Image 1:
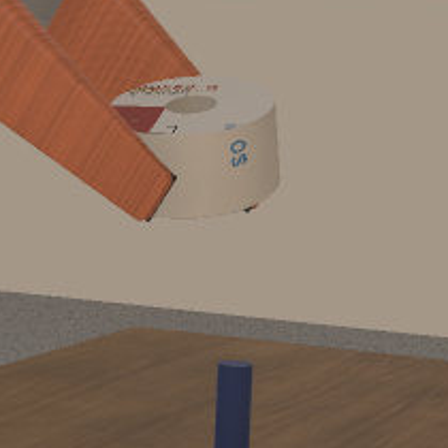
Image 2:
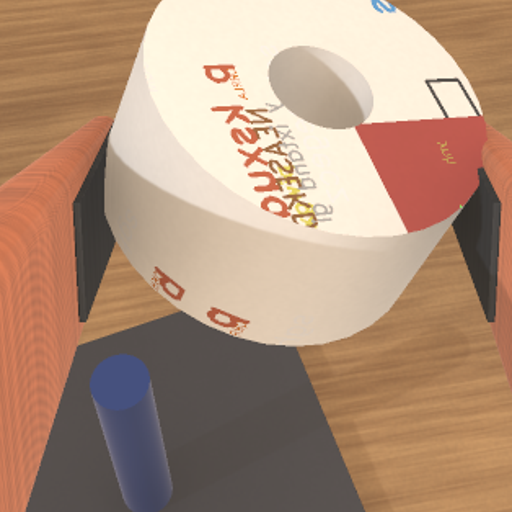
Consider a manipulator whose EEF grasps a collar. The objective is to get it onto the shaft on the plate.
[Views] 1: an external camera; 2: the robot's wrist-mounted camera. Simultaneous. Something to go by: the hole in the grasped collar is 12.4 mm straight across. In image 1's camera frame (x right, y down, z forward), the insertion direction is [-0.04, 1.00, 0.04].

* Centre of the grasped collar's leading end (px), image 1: [197, 184]
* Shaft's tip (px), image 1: [235, 363]
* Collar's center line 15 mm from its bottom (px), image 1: [193, 127]
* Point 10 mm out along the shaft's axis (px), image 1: [237, 324]
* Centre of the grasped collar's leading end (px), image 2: [261, 201]
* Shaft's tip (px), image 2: [119, 381]
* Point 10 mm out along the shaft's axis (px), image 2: [112, 351]
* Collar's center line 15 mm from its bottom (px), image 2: [303, 120]
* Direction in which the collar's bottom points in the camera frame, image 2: [-0.33, 0.68, 0.66]
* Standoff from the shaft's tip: 46.6 mm
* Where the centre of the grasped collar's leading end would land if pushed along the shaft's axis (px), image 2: [267, 373]
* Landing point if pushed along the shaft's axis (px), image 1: [189, 375]
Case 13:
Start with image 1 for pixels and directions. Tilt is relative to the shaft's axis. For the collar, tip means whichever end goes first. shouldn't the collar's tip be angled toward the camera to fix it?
yes
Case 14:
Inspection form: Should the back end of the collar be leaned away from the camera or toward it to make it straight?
The back end should be leaned 19° away from the camera.
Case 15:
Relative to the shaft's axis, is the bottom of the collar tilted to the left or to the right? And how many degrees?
6 deg right
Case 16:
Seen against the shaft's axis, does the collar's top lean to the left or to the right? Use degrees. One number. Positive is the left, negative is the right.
6
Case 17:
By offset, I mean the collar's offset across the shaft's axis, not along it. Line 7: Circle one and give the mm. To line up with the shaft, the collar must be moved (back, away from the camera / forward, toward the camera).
Back, away from the camera, 19.6 mm
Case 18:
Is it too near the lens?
Yes
